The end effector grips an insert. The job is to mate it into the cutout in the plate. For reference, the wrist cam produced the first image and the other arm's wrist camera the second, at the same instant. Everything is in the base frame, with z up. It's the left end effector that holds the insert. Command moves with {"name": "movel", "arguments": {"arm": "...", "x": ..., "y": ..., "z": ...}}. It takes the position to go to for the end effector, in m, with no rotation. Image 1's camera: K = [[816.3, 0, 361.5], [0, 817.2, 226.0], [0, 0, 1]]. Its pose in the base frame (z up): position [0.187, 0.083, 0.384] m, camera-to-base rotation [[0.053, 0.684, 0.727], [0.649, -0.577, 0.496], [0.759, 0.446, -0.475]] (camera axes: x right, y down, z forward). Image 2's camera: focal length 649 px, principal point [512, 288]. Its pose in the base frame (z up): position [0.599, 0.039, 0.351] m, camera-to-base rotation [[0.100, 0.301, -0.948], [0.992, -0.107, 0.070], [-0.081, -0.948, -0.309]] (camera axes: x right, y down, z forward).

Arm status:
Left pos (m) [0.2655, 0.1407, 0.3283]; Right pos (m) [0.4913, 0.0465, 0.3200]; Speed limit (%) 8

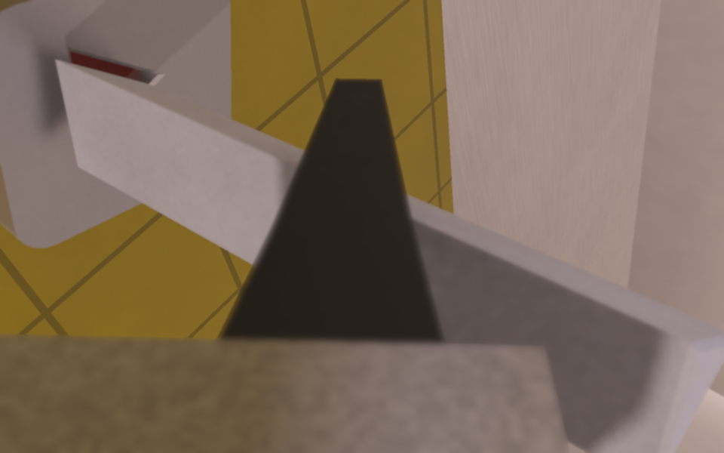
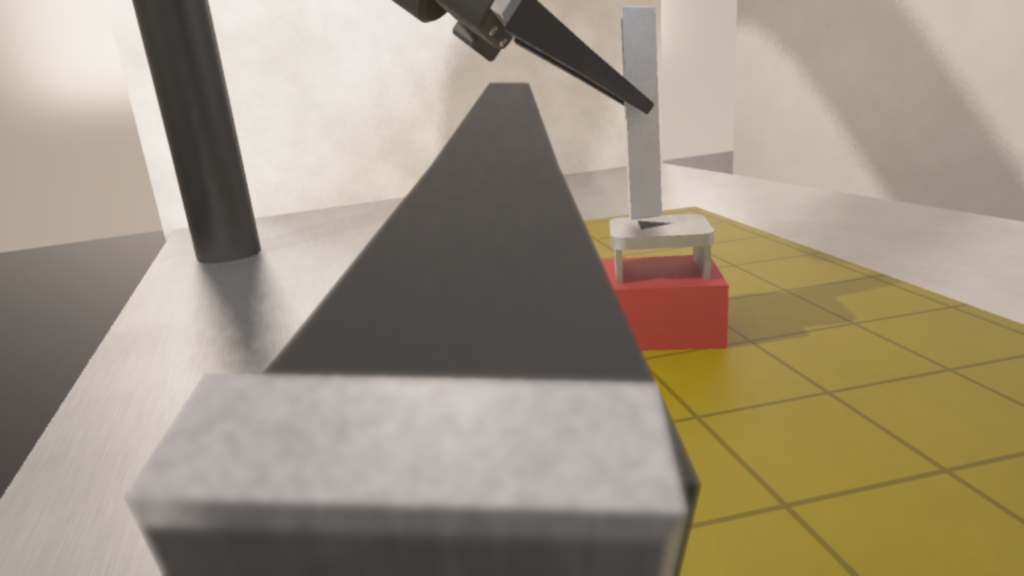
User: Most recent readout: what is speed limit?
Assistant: 8%
